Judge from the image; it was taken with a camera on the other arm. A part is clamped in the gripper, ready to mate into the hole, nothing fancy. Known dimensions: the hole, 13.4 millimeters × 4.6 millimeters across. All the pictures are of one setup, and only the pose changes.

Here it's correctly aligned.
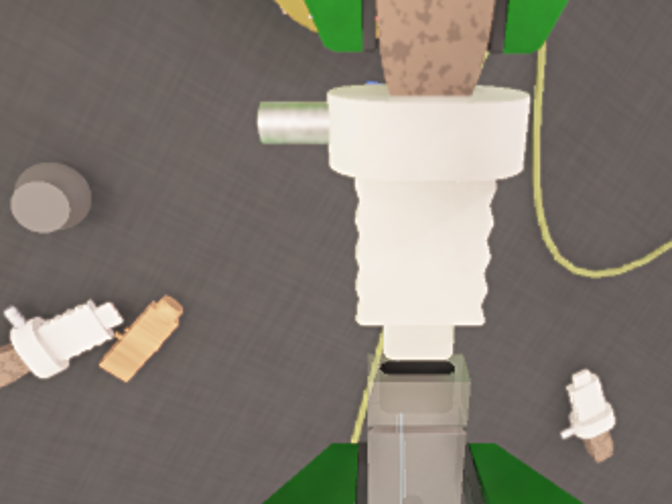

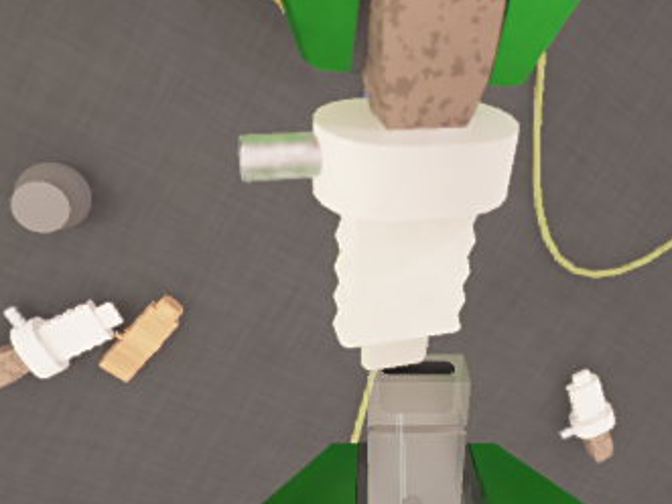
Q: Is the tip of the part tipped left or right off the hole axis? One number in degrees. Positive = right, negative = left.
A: -4

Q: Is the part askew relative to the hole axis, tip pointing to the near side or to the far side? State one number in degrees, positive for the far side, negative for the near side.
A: 9

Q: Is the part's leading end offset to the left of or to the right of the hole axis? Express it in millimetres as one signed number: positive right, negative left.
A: -4
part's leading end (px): (393, 360)
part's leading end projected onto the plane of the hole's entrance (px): (393, 362)

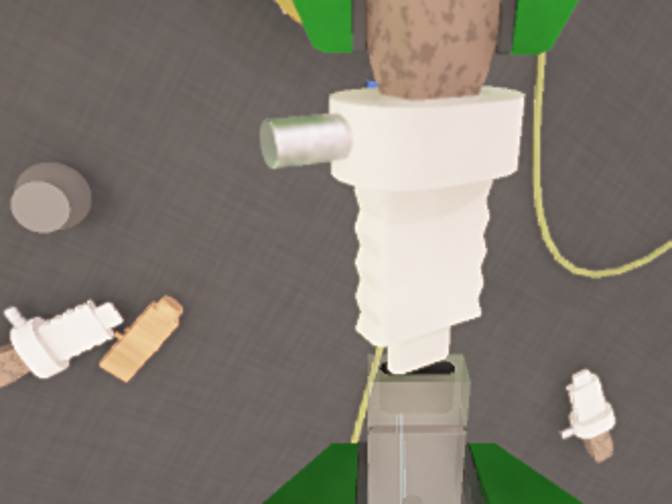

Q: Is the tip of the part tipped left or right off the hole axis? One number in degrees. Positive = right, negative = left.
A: 0

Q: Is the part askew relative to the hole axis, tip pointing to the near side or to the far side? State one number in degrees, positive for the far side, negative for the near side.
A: 0

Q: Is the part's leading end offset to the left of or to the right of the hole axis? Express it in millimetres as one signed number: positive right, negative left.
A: 0
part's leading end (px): (418, 361)
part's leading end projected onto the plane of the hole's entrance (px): (418, 375)
